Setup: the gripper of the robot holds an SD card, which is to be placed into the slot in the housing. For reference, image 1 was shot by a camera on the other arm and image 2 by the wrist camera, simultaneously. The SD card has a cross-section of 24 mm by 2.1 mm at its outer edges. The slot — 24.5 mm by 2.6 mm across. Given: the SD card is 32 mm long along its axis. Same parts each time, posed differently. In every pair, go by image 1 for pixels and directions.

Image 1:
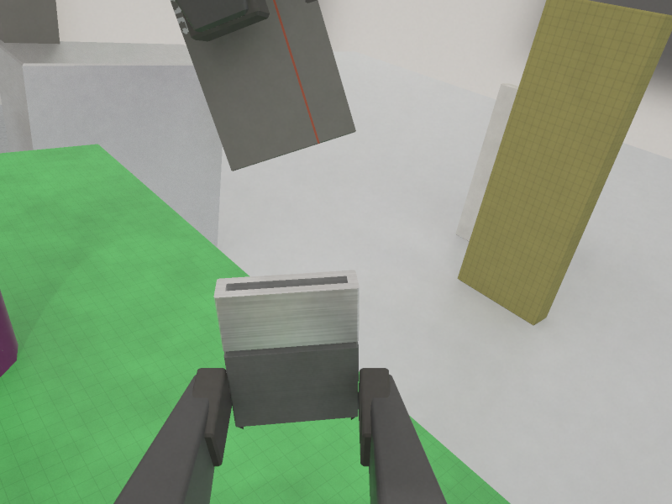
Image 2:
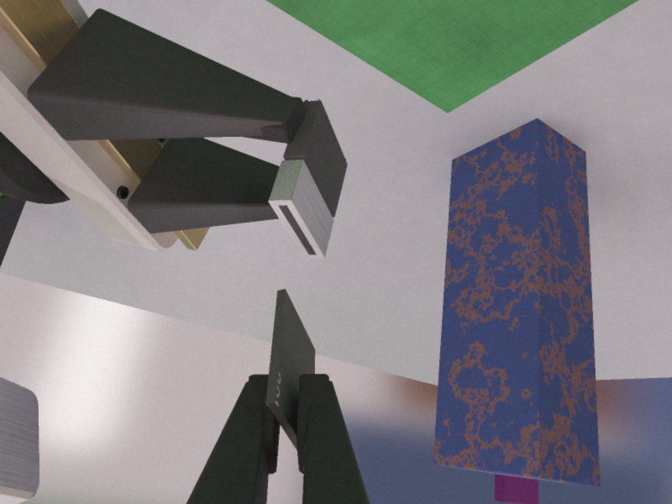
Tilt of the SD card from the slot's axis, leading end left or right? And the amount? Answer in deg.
right, 15°
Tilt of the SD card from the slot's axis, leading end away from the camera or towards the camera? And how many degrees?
towards, 17°
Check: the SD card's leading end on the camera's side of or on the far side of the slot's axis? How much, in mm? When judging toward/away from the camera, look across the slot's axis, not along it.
far side, 5.1 mm

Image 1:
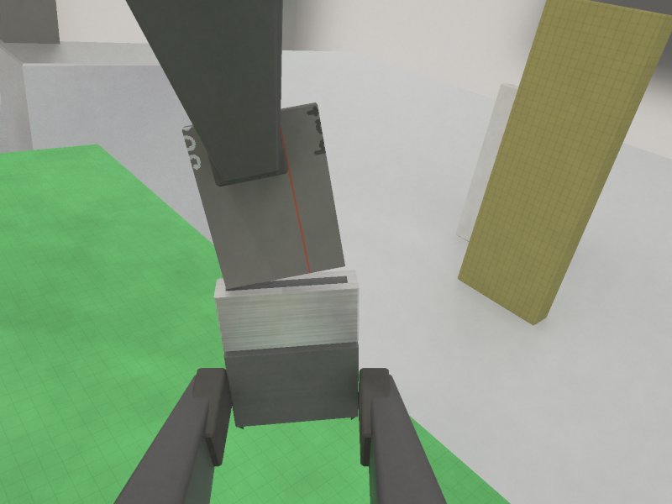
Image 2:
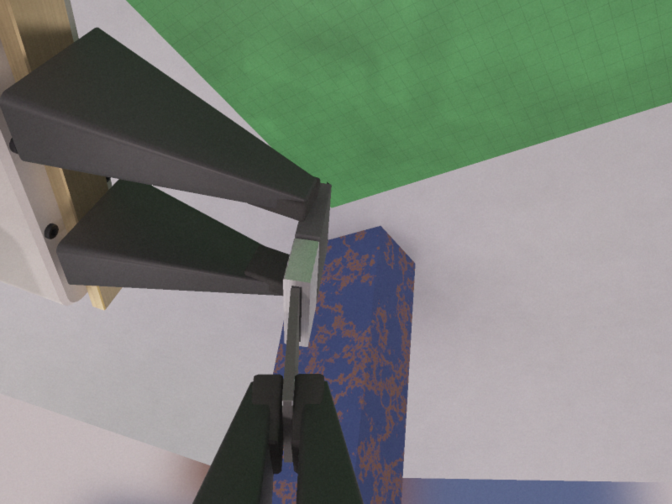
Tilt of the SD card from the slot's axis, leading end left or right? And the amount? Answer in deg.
right, 7°
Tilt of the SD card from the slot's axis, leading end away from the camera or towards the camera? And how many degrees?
towards, 8°
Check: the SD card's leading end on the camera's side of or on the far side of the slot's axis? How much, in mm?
0.0 mm

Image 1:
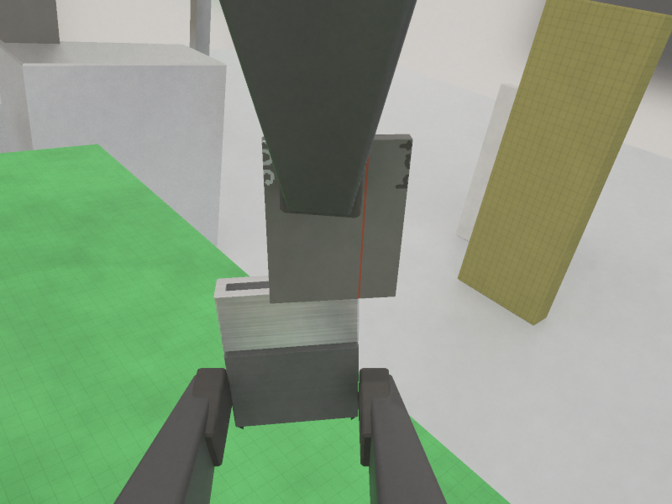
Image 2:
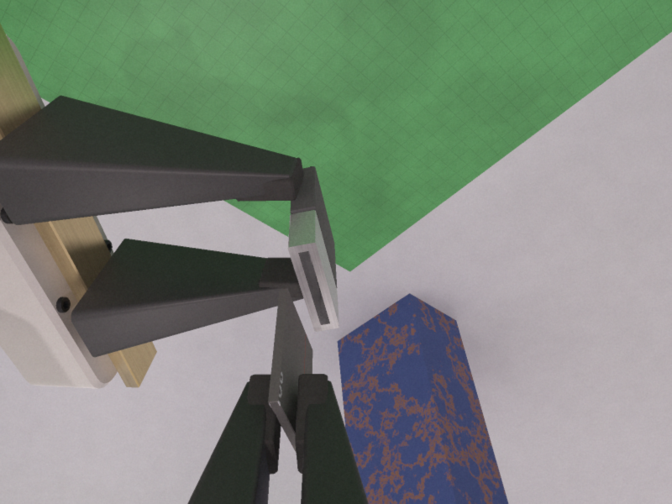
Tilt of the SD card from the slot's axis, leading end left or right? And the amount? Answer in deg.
left, 2°
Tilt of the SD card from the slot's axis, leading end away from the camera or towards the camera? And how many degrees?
away, 2°
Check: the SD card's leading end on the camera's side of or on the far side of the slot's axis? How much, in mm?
camera's side, 6.6 mm

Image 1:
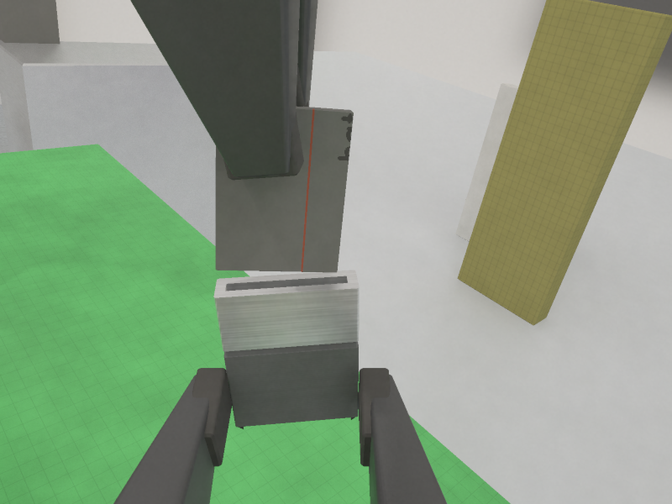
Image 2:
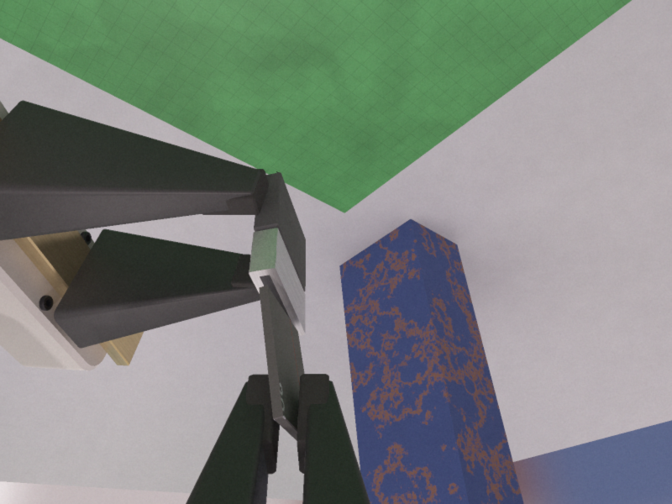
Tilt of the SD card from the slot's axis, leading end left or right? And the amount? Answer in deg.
left, 7°
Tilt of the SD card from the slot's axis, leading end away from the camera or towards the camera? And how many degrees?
towards, 7°
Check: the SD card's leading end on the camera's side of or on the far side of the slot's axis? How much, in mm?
far side, 0.9 mm
